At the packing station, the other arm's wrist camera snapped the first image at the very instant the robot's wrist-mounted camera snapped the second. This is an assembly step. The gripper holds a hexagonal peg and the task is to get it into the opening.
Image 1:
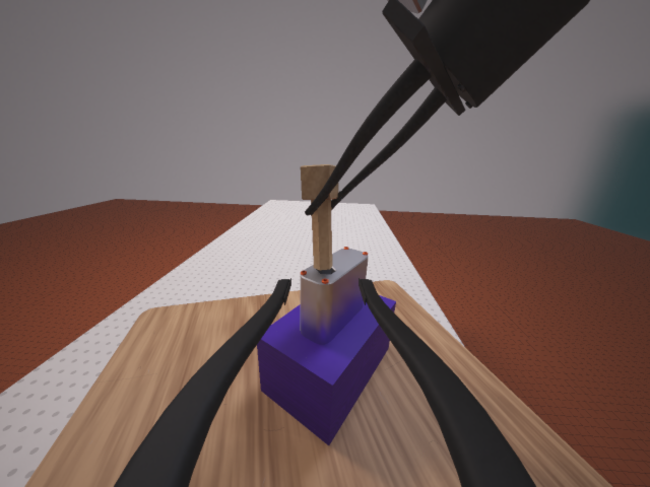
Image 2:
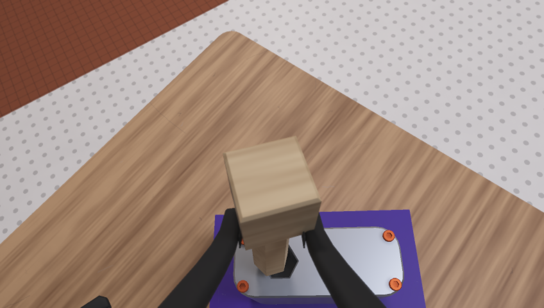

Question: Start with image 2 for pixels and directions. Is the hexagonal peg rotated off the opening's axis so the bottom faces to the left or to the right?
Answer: Left
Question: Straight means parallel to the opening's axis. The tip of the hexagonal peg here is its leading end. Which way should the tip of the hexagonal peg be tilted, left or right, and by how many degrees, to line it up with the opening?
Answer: Right, 5 degrees
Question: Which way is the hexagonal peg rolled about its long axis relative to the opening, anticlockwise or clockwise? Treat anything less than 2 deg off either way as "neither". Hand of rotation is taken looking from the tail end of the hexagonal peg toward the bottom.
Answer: Anticlockwise
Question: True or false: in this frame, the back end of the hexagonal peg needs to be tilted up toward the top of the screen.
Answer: False
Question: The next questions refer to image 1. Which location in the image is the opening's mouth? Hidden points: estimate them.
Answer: (326, 269)
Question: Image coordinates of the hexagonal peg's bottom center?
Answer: (323, 267)
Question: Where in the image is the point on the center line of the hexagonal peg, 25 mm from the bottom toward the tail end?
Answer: (322, 240)
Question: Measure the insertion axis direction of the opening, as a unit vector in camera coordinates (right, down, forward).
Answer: [-0.03, 0.93, 0.36]
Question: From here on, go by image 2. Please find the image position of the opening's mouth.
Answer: (279, 261)
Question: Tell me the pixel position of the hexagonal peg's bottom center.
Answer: (270, 259)
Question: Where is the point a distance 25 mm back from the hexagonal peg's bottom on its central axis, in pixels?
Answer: (270, 242)
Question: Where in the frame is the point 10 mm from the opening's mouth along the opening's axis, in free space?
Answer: (278, 258)
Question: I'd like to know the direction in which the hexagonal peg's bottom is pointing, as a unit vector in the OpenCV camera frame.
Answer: [0.00, 0.53, 0.85]
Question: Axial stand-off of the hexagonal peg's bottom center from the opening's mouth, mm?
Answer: 4 mm
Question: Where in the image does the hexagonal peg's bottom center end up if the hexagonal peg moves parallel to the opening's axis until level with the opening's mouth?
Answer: (271, 260)
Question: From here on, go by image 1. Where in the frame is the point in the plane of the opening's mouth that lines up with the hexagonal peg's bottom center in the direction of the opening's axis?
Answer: (323, 271)
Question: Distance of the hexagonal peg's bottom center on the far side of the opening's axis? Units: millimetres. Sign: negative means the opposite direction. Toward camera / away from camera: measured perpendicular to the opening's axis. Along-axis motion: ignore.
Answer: -3
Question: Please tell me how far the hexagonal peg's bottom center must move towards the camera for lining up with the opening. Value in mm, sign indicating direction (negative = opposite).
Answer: -3
